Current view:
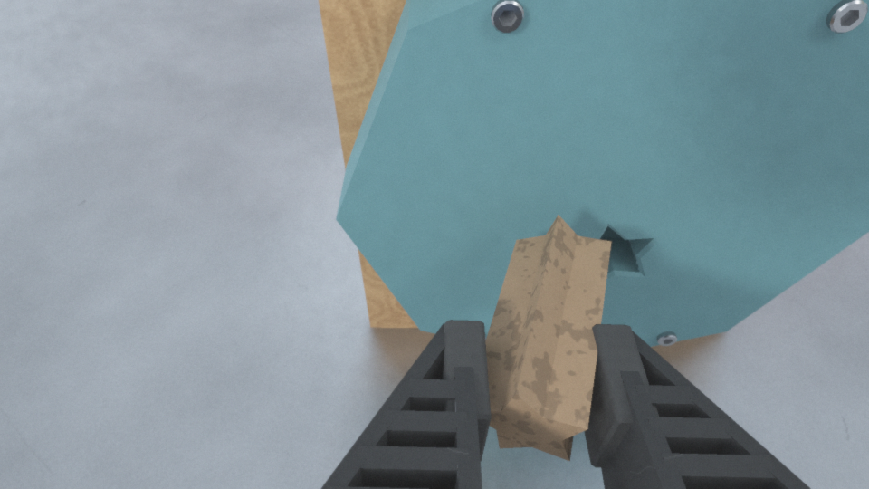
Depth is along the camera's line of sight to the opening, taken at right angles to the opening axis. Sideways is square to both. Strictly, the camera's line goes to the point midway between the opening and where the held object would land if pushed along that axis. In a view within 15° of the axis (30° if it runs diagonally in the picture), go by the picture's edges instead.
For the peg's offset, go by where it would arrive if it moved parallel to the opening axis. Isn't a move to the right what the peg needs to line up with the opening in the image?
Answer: Yes
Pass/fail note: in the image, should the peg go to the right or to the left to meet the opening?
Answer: To the right
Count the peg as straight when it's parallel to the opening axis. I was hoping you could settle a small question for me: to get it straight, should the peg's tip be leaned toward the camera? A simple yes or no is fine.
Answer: Yes
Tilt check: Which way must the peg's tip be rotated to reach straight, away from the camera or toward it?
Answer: The tip must be rotated 7° toward the camera.
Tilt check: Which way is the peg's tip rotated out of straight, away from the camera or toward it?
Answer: The tip is rotated 7° away from the camera.
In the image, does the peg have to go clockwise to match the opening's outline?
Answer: No.
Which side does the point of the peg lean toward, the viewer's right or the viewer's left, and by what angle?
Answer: The viewer's right, 16°
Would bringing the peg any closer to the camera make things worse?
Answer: Yes
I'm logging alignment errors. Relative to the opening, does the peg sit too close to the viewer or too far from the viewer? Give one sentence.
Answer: It sits too close to the viewer.
